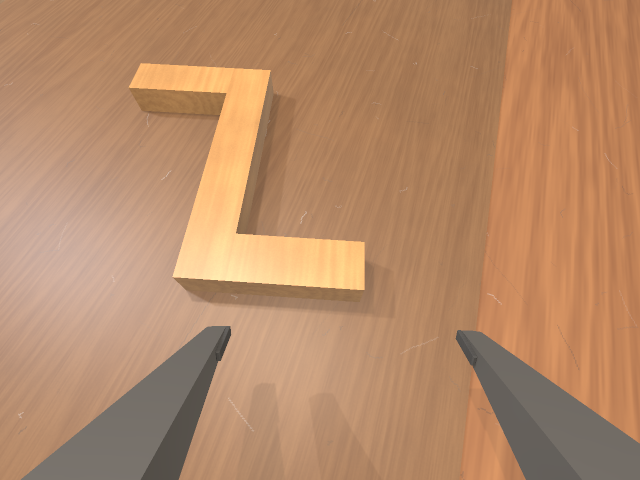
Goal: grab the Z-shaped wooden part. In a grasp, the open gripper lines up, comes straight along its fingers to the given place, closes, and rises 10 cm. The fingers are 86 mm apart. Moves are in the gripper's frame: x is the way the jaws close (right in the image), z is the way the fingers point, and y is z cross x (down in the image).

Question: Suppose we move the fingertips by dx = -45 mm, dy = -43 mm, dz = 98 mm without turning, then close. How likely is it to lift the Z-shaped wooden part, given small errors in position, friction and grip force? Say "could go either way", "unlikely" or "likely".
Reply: likely

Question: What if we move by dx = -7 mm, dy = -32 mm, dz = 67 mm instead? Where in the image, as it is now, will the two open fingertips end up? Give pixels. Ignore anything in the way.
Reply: [245, 201] and [406, 204]

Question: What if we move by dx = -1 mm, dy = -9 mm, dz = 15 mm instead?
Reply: [236, 288] and [443, 291]

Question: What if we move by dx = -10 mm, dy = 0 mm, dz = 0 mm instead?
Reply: [205, 329] and [430, 333]

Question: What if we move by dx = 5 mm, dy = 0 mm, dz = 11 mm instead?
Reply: [249, 313] and [457, 317]

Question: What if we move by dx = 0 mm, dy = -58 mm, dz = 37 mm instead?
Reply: [241, 161] and [447, 165]

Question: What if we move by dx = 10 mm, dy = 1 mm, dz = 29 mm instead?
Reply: [268, 292] and [453, 295]
